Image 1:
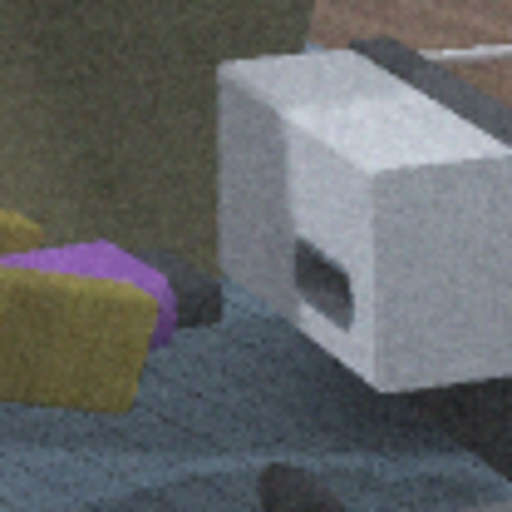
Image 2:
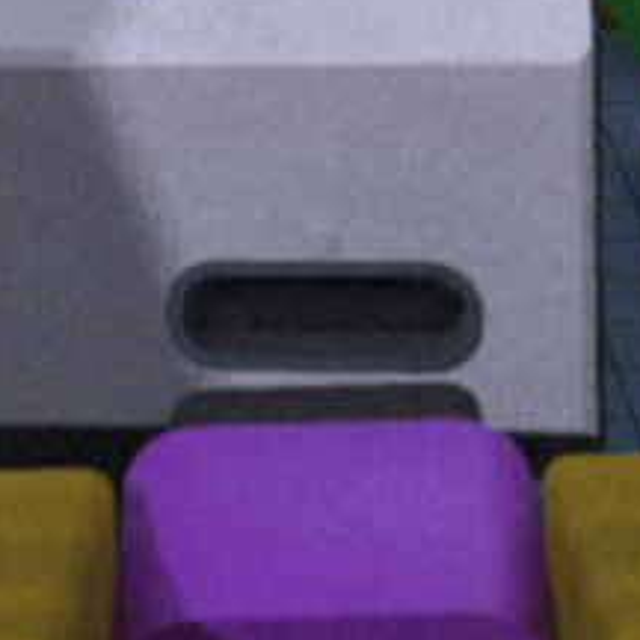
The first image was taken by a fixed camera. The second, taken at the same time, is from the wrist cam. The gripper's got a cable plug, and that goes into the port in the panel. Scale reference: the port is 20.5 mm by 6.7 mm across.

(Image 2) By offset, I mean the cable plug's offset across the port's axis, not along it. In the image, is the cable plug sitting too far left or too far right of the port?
Right

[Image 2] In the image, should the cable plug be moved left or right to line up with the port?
Left

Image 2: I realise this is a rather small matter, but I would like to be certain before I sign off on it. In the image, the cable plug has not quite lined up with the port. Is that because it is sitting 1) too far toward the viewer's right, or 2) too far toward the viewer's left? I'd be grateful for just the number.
1

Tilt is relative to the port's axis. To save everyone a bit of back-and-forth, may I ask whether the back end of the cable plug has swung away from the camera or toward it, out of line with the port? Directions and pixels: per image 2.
Toward

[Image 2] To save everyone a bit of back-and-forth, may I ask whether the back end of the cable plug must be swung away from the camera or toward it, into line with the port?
Away

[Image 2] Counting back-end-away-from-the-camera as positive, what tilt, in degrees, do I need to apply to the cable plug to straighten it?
2 degrees

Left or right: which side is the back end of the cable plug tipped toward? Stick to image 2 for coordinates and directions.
Right

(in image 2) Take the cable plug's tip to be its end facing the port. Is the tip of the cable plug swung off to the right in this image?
No.

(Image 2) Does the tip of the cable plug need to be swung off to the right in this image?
Yes.

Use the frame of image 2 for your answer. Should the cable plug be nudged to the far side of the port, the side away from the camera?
Yes

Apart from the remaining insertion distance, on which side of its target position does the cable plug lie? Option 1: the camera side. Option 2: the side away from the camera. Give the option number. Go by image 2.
1
